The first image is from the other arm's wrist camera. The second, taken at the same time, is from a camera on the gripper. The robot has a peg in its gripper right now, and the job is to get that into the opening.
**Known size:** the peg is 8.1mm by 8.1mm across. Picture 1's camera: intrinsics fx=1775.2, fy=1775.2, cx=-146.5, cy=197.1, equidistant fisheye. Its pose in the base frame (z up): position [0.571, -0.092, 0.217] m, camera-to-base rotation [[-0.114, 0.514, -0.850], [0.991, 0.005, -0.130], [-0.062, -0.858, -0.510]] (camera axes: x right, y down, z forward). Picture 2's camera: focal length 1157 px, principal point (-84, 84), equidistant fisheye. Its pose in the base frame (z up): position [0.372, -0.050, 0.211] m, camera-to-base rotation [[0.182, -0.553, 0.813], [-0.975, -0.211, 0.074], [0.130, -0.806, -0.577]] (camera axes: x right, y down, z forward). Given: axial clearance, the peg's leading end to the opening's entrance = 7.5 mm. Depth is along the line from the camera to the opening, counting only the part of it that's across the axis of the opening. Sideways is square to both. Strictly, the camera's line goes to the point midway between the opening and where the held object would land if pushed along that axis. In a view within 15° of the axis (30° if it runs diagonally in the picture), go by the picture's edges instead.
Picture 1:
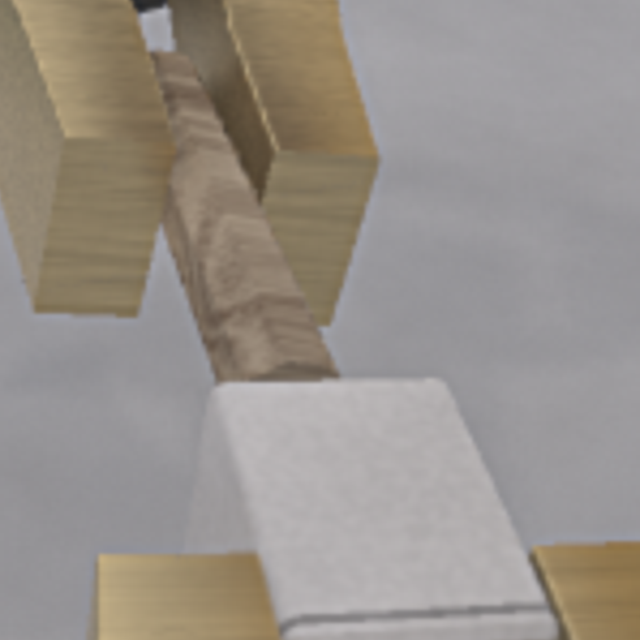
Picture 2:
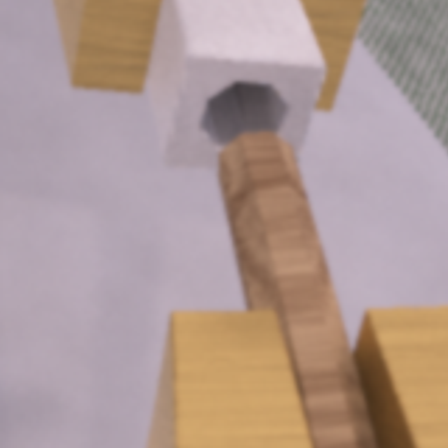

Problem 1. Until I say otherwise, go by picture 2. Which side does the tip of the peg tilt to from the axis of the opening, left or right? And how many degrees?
0°
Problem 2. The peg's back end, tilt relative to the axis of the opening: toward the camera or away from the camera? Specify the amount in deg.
Away, 2°
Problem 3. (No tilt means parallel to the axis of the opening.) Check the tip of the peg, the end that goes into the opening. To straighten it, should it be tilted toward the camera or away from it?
Away from it
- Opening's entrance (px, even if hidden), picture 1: (311, 476)
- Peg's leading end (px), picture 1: (290, 409)
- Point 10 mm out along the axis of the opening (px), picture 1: (280, 388)
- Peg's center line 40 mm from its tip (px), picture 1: (184, 150)
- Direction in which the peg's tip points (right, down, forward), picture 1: [0.03, 0.48, -0.88]
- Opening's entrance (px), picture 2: (244, 117)
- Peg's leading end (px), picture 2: (254, 160)
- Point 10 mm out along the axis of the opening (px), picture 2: (259, 175)
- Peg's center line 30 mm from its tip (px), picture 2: (309, 380)
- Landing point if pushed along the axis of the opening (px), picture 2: (242, 117)
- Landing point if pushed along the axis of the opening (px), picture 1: (314, 475)
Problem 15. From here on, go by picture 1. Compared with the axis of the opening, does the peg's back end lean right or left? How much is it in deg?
Left, 1°
